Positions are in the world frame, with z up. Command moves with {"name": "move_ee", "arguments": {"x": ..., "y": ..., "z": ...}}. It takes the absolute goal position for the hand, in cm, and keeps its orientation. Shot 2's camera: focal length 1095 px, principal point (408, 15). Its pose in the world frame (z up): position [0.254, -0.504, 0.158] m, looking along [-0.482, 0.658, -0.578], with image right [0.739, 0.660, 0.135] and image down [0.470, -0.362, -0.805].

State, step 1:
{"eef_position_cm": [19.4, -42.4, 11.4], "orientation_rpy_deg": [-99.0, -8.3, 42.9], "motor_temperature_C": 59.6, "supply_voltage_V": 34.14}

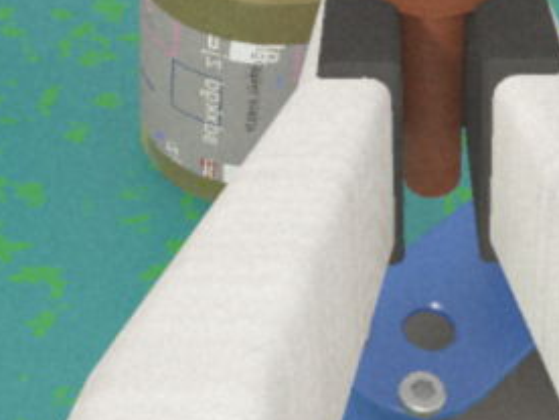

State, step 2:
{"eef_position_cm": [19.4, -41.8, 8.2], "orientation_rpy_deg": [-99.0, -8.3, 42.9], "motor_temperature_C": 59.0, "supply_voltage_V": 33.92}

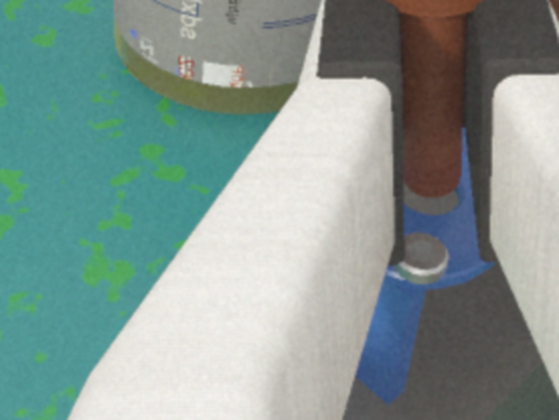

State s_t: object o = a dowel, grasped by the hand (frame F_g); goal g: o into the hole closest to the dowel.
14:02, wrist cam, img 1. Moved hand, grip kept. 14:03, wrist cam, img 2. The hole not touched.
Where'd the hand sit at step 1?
[19.4, -42.4, 11.4]
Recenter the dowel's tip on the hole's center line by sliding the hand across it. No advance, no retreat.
{"name": "move_ee", "arguments": {"x": 19.4, "y": -41.8, "z": 8.2}}
